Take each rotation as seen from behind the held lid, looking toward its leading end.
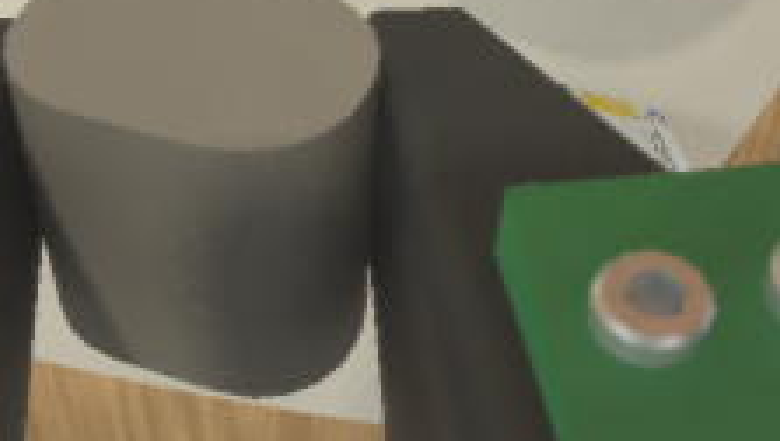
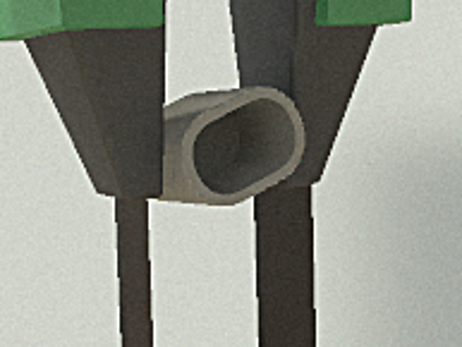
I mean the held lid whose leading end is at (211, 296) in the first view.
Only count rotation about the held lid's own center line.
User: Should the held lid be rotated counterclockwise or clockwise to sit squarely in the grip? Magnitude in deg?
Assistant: 22° counterclockwise

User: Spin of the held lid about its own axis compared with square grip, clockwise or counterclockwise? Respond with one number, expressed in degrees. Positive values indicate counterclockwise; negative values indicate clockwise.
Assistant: -22
